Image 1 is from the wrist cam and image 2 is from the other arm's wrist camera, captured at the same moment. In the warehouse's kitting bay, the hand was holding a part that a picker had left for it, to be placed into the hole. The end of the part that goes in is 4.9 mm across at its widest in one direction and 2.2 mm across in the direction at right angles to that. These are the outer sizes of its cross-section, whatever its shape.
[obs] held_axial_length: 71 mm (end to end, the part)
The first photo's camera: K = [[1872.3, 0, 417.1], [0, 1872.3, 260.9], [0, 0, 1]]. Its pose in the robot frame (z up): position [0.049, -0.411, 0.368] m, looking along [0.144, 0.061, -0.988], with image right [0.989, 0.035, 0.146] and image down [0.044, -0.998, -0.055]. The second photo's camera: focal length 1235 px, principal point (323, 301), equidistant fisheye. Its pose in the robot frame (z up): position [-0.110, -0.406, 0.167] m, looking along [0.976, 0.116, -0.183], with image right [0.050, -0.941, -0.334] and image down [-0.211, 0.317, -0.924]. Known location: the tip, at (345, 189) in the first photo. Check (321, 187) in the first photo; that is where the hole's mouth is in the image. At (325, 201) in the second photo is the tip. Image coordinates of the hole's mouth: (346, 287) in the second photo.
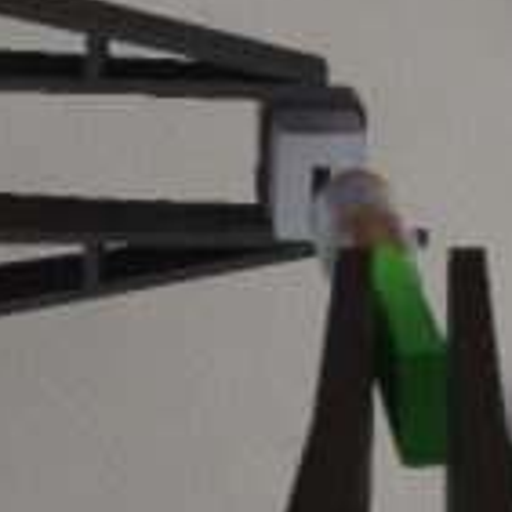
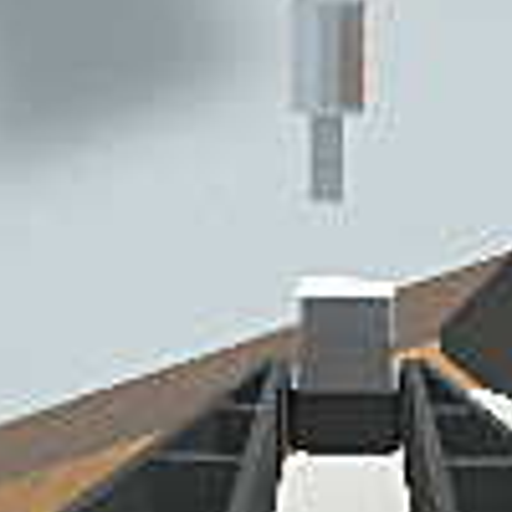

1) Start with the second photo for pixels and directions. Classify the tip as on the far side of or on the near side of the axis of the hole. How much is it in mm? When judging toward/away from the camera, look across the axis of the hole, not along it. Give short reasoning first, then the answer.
The second photo: tip at (325, 201), hole at (346, 287)
The first photo: tip at (345, 189), hole at (321, 187)
Let g be the gap along the axis, d the offset away from the second photo's camera, and s the offset to the right in the second photo
s ≈ -3.2 mm
In the second photo it looks 12.7 mm out along the axis: 0.98 g + 0.2 d = 12.7
In the first photo it looks 2.7 mm across the axis (right is positive): 0.95 d - 0.32 s = 2.7
Solving: g = 12.6 mm, d = 1.8 mm
Final answer: 1.8 mm to the far side

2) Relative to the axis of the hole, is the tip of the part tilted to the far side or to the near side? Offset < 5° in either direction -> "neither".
neither
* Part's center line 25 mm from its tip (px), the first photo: (366, 249)
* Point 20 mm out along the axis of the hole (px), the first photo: (335, 232)
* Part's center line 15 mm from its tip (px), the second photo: (327, 100)
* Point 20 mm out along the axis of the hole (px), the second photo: (348, 153)
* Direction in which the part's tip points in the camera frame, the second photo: [-0.01, 0.98, 0.21]
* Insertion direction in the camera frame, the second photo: [-0.01, 0.98, 0.21]
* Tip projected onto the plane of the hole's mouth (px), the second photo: (324, 284)
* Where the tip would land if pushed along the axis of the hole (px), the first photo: (335, 163)

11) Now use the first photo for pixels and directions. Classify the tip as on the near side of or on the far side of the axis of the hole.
Near side
